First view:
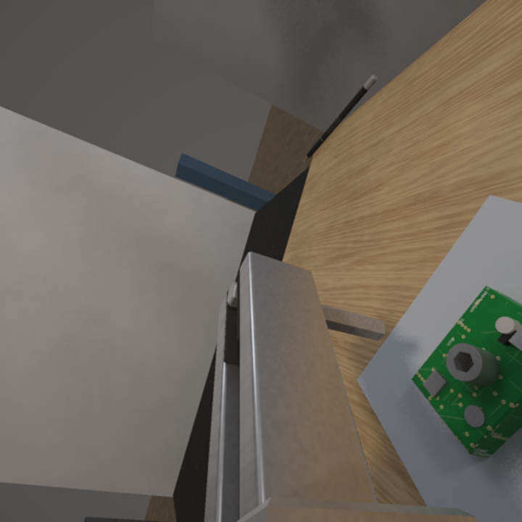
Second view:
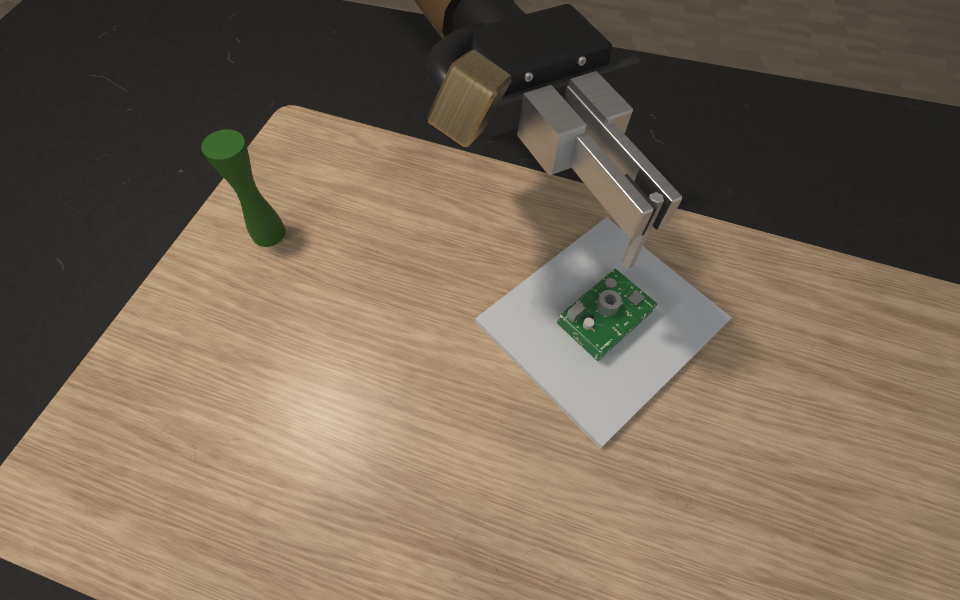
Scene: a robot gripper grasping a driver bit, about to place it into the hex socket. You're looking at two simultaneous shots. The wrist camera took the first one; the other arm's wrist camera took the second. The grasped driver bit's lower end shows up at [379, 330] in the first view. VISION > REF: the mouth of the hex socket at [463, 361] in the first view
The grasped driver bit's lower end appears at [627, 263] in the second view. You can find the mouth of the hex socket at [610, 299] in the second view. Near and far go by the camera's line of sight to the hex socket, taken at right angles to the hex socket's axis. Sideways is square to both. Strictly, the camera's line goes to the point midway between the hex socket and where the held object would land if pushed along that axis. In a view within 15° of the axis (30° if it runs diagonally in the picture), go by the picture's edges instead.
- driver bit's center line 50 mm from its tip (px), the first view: [239, 295]
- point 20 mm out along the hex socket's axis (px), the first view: [424, 349]
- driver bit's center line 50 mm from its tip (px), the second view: [655, 200]
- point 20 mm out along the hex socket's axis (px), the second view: [618, 282]
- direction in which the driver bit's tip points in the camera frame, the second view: [-0.04, 0.55, 0.84]
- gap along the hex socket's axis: 41.5 mm
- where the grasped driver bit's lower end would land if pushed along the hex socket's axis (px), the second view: [609, 301]
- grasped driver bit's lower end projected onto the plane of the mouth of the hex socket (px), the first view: [464, 358]
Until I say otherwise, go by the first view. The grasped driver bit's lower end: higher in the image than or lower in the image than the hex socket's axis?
higher
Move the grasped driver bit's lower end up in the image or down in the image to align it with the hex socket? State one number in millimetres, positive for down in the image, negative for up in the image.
1.5
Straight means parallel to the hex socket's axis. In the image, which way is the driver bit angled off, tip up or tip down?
Tip up
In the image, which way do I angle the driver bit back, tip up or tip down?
Tip down
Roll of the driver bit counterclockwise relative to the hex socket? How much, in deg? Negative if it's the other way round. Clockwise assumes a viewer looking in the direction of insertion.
-14
